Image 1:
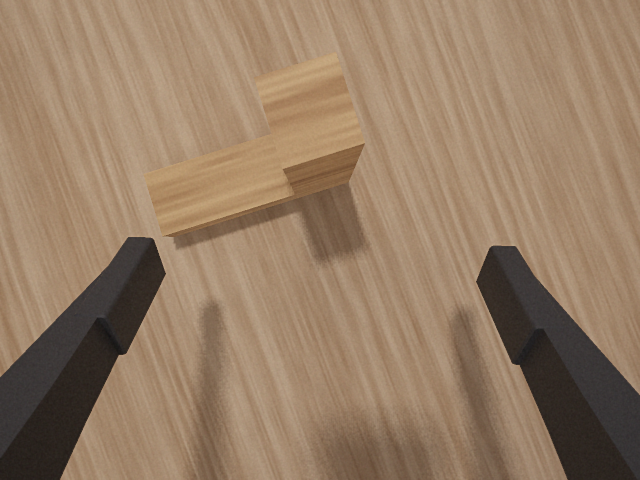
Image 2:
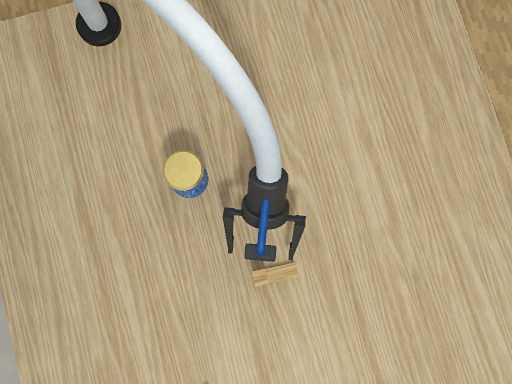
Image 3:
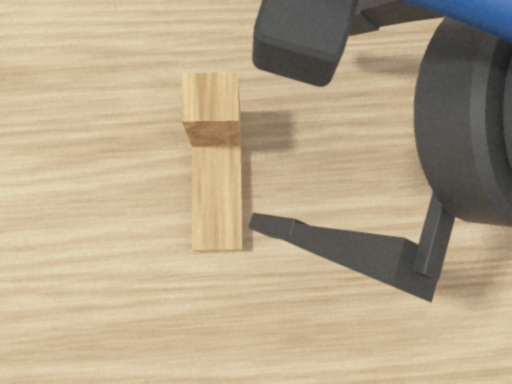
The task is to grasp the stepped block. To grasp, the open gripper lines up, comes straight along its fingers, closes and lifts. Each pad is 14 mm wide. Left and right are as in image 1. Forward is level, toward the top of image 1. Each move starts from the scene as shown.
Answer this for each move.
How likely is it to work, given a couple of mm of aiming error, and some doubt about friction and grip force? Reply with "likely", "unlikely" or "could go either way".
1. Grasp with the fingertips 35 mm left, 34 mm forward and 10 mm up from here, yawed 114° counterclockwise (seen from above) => unlikely
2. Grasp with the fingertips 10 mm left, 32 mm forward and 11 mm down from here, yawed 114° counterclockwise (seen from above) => likely
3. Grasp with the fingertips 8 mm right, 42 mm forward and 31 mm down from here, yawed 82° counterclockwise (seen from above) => could go either way
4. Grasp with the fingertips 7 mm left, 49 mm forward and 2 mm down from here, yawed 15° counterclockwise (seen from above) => likely
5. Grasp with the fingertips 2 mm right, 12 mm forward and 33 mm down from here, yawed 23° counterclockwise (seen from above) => unlikely
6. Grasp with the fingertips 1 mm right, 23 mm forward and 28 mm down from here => unlikely
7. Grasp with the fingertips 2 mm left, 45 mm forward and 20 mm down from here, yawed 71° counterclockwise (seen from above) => likely
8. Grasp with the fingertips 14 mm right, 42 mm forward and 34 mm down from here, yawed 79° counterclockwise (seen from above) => unlikely
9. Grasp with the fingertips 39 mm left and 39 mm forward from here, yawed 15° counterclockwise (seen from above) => likely
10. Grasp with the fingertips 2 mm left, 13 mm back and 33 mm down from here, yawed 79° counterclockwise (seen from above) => unlikely
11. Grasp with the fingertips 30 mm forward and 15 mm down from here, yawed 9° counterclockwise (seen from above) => likely
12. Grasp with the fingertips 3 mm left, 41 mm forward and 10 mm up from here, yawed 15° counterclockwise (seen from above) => likely
